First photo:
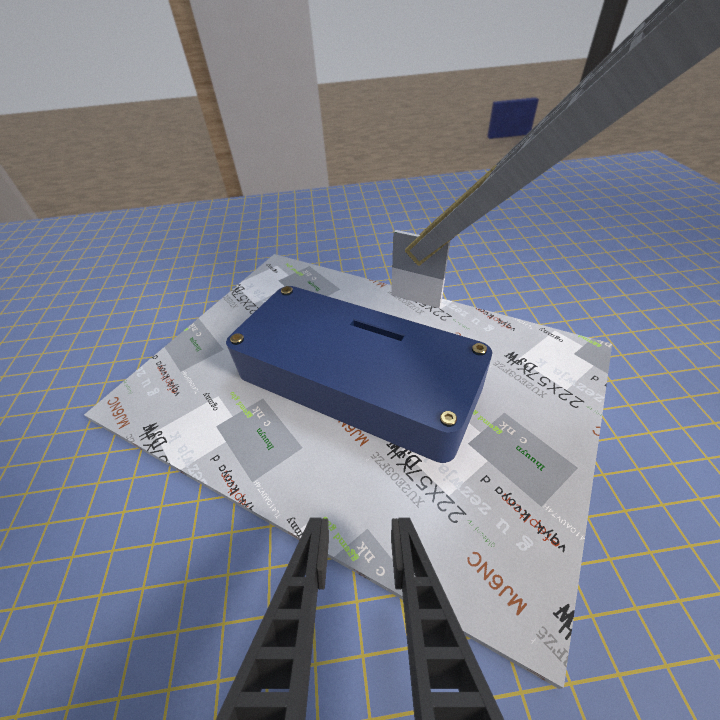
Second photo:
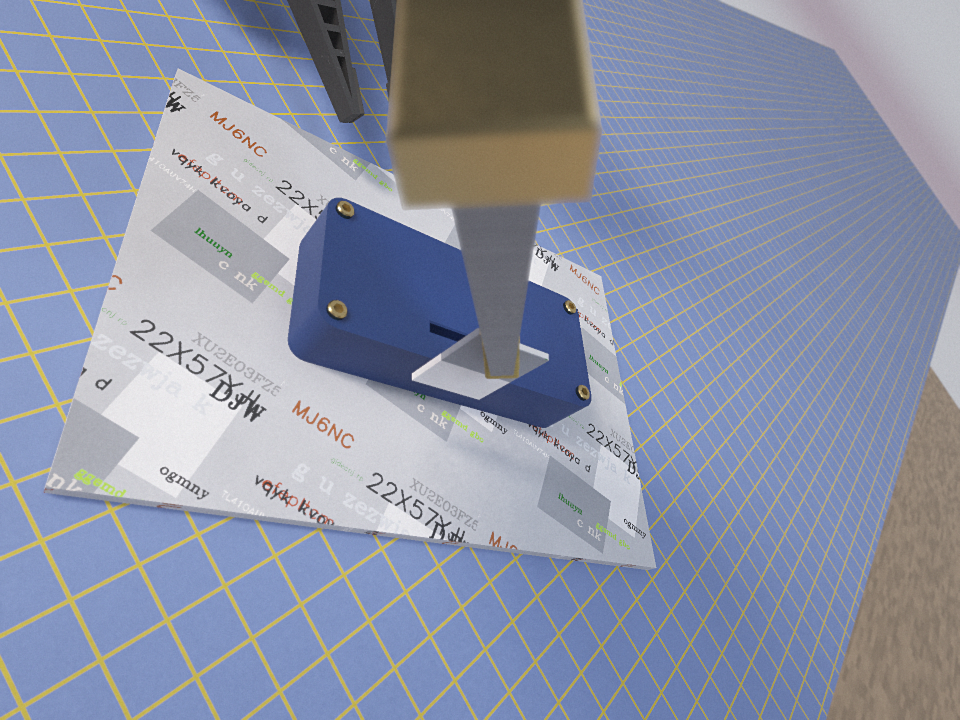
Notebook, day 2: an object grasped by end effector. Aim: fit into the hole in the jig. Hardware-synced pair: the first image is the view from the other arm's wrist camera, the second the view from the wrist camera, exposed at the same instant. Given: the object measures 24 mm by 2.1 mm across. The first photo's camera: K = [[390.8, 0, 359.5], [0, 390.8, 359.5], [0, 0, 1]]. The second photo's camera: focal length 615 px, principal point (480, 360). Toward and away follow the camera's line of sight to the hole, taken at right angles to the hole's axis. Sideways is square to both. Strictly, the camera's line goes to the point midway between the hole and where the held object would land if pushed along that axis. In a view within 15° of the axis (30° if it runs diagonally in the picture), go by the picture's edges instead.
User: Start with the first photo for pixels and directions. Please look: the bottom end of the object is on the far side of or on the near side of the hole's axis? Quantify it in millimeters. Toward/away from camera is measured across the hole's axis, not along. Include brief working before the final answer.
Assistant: The first photo: leading end at (415, 300), hole at (376, 329)
The second photo: leading end at (446, 387), hole at (463, 338)
Let g be the gap along the axis, d the offset away from the first photo's camera, and s the offset to the right in the first photo
s ≈ 17.6 mm
In the first photo it looks 12.6 mm out along the axis: 0.74 g + 0.67 d - 0.05 s = 12.6
In the second photo it looks -13.1 mm out along the axis: 0.74 g - 0.26 d - 0.62 s = -13.1
Solving: g = 3.0 mm, d = 16.8 mm
So: far side, 16.8 mm
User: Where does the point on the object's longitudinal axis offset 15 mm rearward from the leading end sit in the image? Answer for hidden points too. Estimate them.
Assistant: (418, 272)
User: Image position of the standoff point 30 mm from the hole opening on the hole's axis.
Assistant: (374, 272)
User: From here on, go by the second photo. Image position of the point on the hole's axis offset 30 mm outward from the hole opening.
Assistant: (522, 291)
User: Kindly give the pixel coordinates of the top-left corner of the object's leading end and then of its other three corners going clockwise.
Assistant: (411, 373), (478, 393), (478, 399), (411, 380)
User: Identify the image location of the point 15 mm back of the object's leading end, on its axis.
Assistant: (476, 368)
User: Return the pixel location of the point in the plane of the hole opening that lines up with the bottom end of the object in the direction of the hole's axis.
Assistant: (440, 391)
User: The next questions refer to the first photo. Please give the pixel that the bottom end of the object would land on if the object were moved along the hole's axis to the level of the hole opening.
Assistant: (415, 305)
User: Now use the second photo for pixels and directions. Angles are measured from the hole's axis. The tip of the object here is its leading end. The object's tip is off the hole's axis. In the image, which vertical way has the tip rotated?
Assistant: Up
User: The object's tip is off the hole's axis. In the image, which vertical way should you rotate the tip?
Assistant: Down
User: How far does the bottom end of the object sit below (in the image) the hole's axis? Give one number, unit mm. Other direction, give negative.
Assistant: +9.1
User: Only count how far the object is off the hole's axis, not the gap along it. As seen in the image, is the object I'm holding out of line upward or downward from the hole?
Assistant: downward
